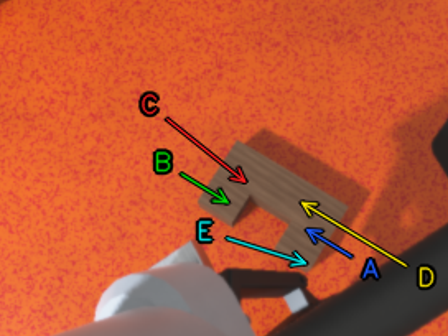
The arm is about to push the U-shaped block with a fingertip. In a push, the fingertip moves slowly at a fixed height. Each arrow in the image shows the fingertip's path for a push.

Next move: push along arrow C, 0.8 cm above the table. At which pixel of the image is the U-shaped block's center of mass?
[274, 203]

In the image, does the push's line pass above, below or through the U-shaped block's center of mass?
Through it

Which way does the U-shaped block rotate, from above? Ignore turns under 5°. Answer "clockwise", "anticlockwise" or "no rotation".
no rotation
